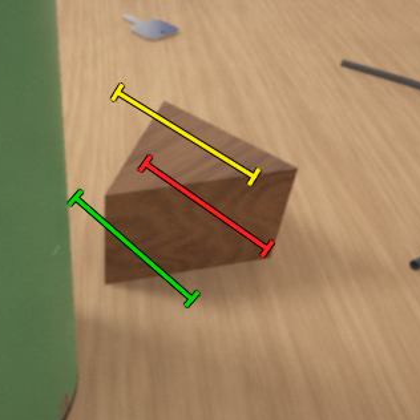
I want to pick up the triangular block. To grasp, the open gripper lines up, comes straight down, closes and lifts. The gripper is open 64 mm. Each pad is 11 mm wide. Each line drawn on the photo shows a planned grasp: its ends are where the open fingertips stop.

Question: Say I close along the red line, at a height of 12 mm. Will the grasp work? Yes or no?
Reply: Yes
